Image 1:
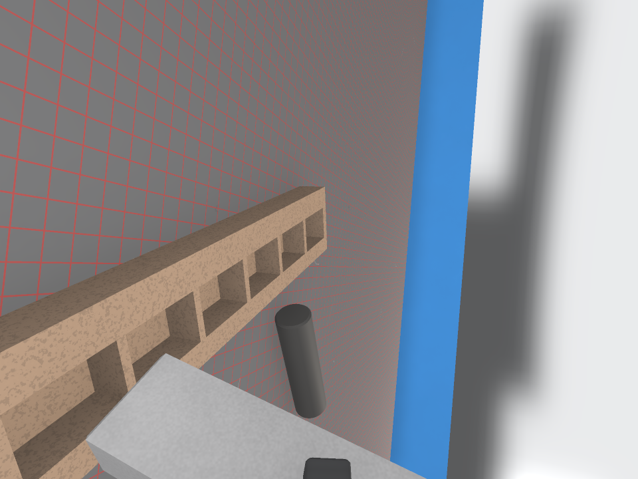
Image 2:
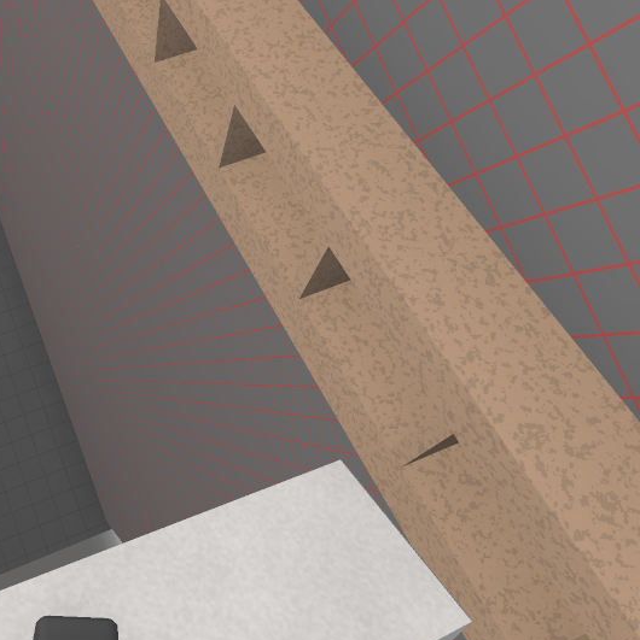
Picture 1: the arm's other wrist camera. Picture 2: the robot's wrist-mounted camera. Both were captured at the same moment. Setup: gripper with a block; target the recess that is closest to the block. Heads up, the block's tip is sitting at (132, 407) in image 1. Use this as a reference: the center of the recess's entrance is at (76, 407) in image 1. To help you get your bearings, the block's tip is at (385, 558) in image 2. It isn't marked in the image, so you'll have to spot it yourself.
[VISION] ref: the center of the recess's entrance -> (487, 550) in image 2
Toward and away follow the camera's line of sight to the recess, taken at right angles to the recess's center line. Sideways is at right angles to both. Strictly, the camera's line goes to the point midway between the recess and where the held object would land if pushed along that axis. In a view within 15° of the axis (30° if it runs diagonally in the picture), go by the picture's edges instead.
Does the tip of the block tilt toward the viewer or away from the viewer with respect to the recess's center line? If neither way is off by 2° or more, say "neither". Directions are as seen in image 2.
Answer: Away

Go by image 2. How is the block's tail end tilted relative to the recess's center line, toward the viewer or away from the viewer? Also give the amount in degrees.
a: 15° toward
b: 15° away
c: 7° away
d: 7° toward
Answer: a

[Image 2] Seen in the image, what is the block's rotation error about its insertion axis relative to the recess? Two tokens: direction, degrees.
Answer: anticlockwise 16

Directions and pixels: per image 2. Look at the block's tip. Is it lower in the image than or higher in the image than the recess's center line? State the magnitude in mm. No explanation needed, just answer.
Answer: Higher, 4.4 mm

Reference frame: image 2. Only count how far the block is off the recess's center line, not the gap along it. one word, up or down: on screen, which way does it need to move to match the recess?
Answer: down
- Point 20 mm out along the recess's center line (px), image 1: (136, 425)
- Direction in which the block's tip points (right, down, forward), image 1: [-0.91, -0.32, 0.26]
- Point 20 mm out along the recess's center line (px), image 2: (369, 604)
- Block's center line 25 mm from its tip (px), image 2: (246, 622)
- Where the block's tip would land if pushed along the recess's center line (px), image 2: (468, 521)
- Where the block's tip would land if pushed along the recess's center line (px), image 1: (90, 395)

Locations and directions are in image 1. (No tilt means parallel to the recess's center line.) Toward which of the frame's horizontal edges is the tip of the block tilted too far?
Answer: Toward the top edge

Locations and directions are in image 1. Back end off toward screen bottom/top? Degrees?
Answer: Toward screen bottom, 10°
